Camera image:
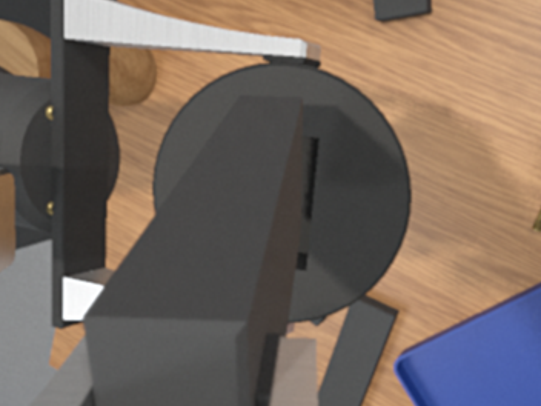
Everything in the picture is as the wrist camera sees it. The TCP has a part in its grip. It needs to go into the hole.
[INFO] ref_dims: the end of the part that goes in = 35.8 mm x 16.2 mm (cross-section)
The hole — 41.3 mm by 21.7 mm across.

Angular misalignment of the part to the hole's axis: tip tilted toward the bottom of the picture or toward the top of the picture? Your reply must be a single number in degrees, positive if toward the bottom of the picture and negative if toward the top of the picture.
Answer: -12
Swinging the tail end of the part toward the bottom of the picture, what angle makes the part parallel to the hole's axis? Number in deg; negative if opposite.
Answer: -12
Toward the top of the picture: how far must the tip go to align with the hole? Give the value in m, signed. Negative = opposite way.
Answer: -0.0135
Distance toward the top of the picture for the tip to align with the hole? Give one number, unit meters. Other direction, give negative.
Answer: -0.0135
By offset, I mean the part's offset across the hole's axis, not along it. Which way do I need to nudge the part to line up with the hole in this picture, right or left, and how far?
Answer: Left, 1.8 mm
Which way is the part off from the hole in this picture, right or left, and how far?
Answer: Right, 1.8 mm
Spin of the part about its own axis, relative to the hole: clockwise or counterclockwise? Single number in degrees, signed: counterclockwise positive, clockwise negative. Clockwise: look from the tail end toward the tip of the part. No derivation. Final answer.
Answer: 4
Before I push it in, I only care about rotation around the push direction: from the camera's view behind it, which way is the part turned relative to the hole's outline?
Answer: Counterclockwise
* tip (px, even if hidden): [272, 162]
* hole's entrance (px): [277, 202]
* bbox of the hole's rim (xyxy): [238, 130, 319, 271]
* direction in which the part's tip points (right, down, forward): [0.02, -0.44, 0.90]
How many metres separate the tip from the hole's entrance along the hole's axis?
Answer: Can't tell exactly when looking along the axis: probably 0.0100 to 0.0320 m. A side view would help.
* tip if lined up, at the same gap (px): [266, 212]
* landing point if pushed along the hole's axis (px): [283, 157]
